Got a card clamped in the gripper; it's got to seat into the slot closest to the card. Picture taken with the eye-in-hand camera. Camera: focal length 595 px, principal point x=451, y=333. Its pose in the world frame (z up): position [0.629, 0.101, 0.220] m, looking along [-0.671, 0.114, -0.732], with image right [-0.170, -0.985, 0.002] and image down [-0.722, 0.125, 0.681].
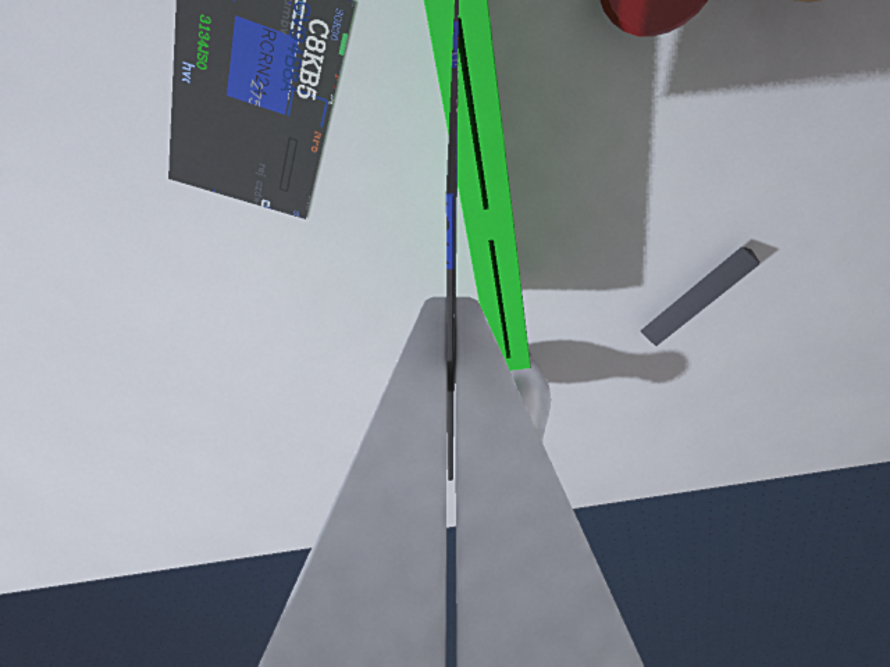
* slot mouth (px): x=473, y=124
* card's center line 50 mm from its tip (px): x=453, y=230
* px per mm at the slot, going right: 3.6
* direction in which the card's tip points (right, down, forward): [0.02, -0.67, 0.75]
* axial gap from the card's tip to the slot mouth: 16.7 mm
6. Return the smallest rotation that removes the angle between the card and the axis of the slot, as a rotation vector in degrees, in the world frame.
[1, -1, 0]
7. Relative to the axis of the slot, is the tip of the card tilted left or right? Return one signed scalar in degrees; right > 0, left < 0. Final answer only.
1
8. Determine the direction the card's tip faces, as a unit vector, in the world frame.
[-0.02, -0.01, -1.00]
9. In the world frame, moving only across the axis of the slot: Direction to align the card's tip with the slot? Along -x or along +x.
-x
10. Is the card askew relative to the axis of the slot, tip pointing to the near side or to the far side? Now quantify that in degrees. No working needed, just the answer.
far side, 1°
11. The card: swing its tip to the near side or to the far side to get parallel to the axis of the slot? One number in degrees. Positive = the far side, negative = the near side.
-1
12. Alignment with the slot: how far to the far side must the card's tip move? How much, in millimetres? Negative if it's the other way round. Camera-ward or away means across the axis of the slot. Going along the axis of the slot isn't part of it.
8.2
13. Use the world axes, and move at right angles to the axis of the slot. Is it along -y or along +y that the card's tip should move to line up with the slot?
-y
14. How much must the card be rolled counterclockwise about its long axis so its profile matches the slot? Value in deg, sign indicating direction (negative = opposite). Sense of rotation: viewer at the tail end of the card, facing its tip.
10
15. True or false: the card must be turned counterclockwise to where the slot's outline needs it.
True
